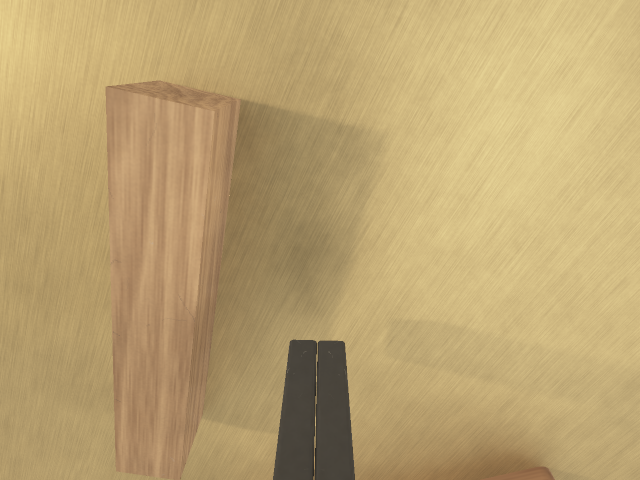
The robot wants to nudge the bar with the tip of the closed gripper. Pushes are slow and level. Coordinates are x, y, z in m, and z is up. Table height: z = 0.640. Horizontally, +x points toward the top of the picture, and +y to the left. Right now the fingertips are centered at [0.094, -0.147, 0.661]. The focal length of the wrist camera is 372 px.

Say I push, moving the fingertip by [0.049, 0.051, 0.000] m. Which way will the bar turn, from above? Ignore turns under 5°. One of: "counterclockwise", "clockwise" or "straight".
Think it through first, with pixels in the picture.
The push goes from [316, 359] to [110, 207].
In the picture, it goes mostly left.
The center of mass is at [171, 307]. Projected to the push's height, it's at [161, 322].
The push's line passes above the center of mass.
Pushing left, above the center of mass, turns it counterclockwise.
Answer: counterclockwise

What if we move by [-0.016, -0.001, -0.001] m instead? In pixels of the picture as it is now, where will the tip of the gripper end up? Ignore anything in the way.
[320, 395]

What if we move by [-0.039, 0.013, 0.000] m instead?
[280, 443]

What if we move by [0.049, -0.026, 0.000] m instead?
[421, 207]
